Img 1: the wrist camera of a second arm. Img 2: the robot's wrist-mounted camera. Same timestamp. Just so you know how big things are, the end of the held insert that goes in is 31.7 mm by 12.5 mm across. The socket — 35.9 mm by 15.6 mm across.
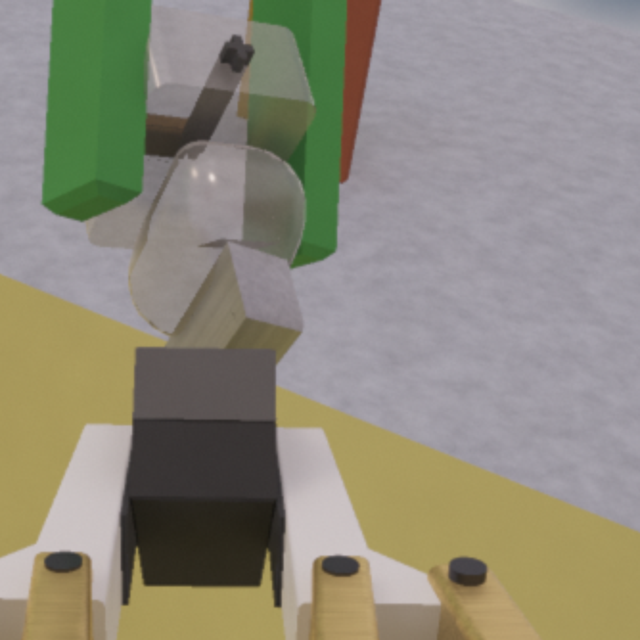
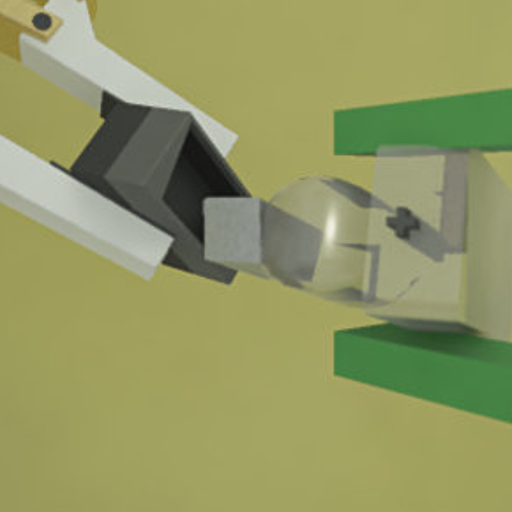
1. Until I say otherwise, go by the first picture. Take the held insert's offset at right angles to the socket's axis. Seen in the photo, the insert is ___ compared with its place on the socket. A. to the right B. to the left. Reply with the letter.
A

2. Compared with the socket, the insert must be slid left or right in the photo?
Left

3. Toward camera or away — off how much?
3.4 mm away from the camera.

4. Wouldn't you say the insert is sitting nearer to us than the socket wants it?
No

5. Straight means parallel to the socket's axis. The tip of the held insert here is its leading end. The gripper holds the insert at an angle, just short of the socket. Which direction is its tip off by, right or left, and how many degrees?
Right, 12 degrees

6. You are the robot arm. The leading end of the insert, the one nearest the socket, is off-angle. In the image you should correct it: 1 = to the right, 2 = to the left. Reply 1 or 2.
2
